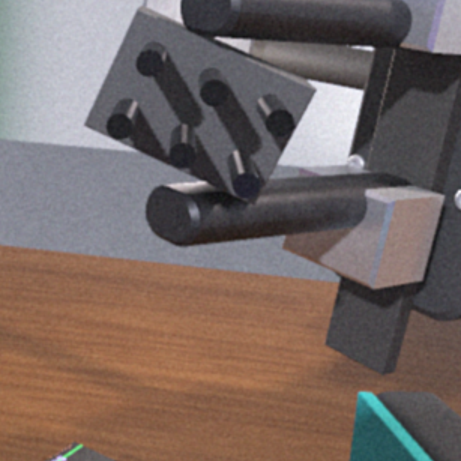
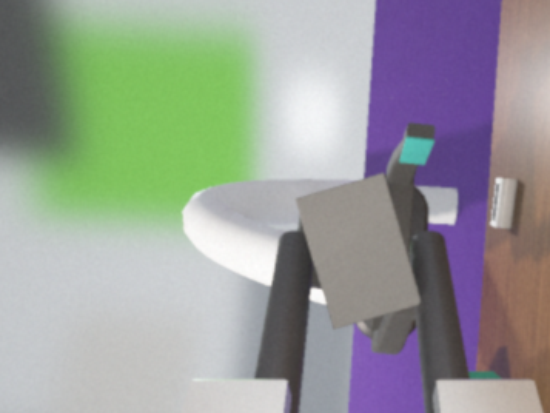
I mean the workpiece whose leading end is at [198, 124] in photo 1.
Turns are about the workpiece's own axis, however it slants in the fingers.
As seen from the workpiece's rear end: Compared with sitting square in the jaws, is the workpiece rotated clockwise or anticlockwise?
Anticlockwise
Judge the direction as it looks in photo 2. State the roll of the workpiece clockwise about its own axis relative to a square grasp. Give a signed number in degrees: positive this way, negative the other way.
-16
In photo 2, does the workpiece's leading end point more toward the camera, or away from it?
Away
